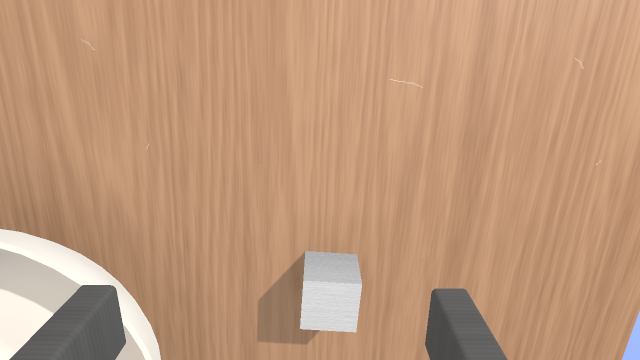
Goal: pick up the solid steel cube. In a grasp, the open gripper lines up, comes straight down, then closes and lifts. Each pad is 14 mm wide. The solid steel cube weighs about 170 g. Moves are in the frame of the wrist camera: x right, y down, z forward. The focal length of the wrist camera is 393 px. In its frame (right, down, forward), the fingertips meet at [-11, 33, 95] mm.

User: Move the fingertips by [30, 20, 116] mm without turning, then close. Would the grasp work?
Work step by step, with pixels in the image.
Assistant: Open fingertips: [287, 278] and [425, 279]
Their height above the table: 7 mm
Way in: clear.
The fingers overlap it by 21 mm from their tips.
Width at the pads: 27 mm
Once gripped, the pads press on it head-on.
Weight: about 170 g
Center of mass: [329, 290], 2 mm horizontally from the middle of where it's gripped
The pads can hold that.
Answer: Yes.
